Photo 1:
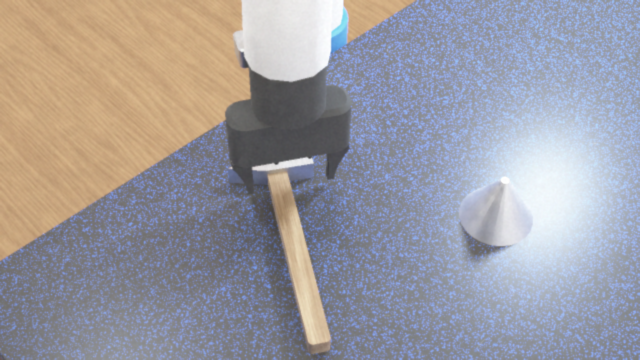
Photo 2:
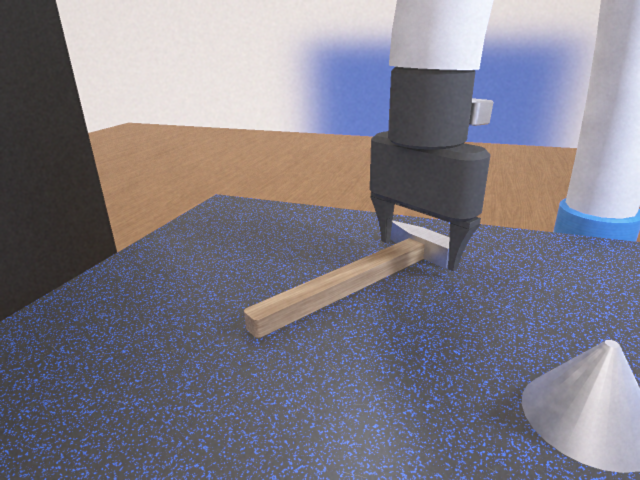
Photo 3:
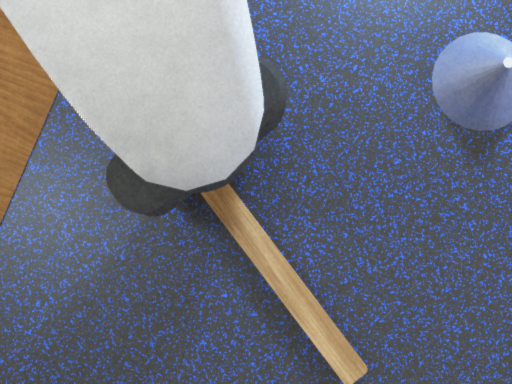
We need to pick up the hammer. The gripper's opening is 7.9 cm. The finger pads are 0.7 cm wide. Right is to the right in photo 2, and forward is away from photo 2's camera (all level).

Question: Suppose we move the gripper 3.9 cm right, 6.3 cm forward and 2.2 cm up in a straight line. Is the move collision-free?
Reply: No
